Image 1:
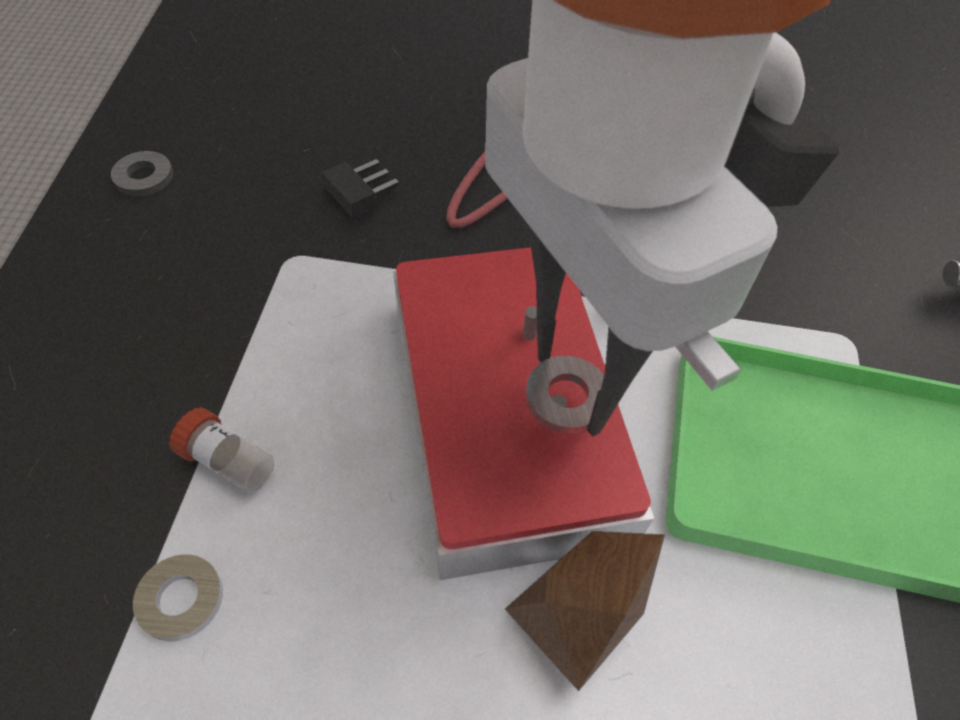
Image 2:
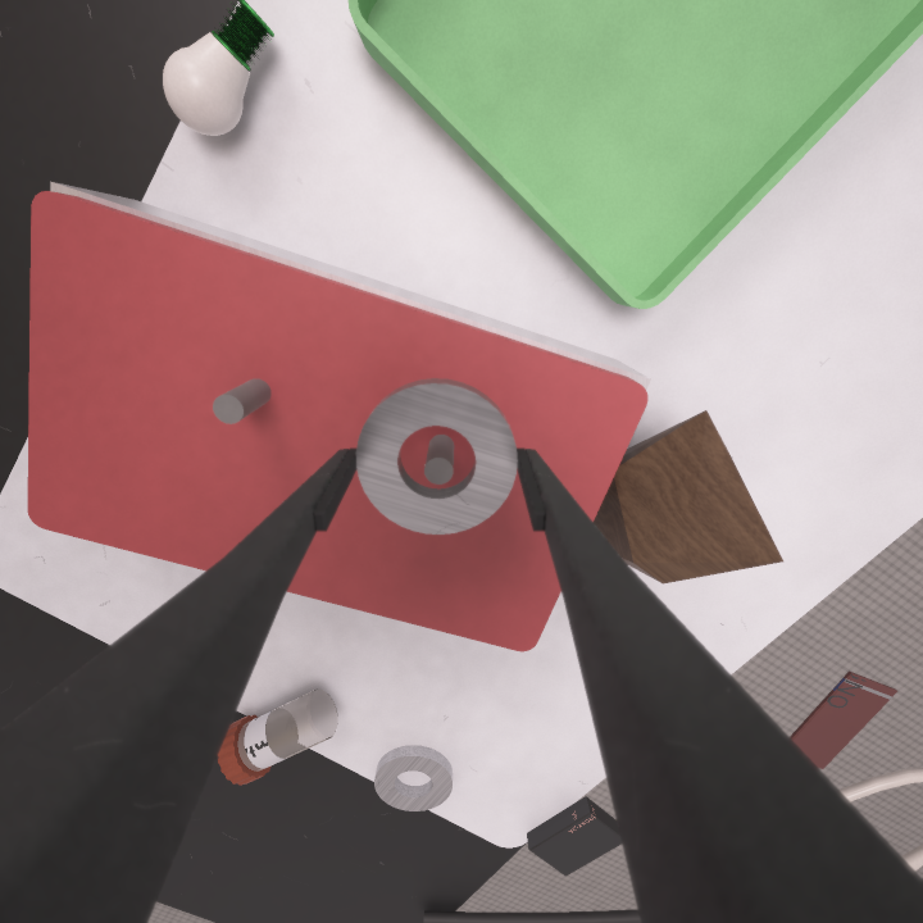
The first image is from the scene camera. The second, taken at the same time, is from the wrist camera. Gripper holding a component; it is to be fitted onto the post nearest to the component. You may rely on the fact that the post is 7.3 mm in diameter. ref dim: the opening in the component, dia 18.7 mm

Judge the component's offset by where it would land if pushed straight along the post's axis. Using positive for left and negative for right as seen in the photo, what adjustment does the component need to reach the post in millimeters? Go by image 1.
+3.2 mm

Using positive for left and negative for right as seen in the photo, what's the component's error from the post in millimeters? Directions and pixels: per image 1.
-3.2 mm

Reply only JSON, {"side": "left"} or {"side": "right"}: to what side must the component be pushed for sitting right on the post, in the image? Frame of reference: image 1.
{"side": "left"}

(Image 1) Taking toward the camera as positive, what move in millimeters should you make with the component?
3.2 mm
